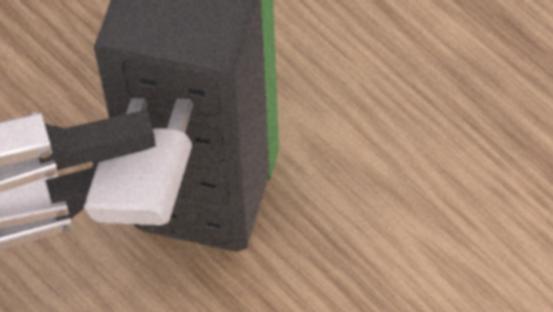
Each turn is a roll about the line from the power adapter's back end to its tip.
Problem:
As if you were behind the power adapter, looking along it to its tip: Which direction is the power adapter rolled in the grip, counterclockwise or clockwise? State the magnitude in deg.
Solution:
counterclockwise, 18°

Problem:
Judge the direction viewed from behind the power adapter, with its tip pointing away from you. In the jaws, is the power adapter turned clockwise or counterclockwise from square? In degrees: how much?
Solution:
counterclockwise, 18°
